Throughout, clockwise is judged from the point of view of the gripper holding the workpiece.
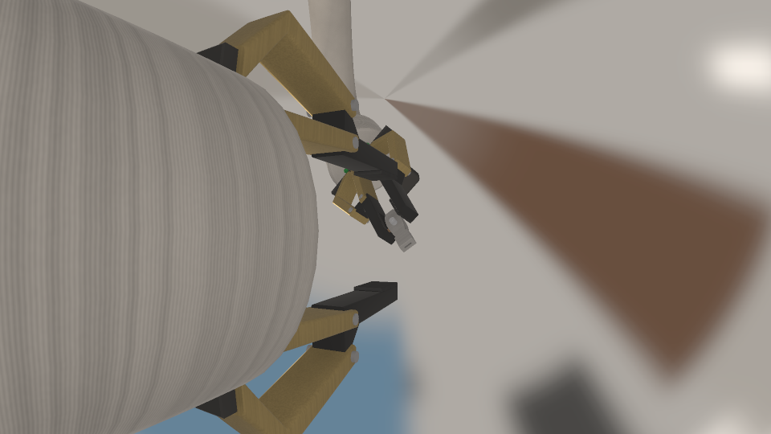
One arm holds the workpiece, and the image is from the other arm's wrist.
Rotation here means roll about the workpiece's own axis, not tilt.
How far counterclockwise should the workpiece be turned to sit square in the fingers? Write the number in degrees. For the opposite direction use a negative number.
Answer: -14
